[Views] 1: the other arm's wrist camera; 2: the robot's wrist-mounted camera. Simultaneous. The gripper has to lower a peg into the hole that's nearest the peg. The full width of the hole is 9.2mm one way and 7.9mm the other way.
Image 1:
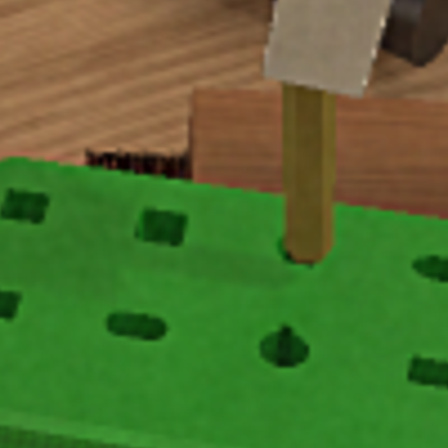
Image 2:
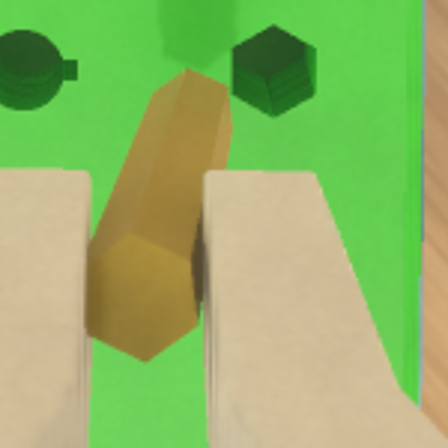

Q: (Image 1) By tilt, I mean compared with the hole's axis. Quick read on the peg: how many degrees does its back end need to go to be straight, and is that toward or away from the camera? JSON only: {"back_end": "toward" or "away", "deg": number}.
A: {"back_end": "away", "deg": 5}
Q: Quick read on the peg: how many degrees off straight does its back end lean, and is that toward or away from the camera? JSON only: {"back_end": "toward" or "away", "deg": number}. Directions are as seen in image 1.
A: {"back_end": "toward", "deg": 5}
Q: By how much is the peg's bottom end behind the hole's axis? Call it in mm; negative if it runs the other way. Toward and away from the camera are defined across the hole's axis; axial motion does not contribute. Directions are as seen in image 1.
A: -7.9
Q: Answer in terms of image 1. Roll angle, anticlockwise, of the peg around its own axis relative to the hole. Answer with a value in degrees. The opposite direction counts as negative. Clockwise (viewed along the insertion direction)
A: 7
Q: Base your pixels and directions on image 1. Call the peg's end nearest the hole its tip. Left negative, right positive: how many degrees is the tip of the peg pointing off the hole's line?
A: 6°
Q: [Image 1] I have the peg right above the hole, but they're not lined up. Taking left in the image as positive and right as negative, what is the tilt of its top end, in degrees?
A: 6°
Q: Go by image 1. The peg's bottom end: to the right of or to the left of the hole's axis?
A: Right
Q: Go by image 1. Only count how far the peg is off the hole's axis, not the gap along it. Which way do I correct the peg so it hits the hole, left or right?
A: left
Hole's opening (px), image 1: [301, 247]
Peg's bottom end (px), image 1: [309, 246]
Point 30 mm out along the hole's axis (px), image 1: [323, 104]
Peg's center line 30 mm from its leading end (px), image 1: [308, 105]
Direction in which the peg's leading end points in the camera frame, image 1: [0.11, 0.60, 0.79]
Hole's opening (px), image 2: [273, 71]
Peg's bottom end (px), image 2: [192, 111]
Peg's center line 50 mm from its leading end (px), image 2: [145, 274]
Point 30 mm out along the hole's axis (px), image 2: [301, 185]
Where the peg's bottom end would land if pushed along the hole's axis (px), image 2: [190, 84]
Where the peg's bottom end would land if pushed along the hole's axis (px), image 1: [303, 281]
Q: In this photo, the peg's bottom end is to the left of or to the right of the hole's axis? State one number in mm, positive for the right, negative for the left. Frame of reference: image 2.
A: -8.0
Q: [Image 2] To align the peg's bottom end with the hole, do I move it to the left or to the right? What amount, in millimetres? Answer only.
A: Right, 8.0 mm
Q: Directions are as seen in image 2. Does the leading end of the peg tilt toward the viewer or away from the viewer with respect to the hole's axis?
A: Away
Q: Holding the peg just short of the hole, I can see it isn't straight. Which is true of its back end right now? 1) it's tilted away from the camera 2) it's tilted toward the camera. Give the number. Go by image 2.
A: 2
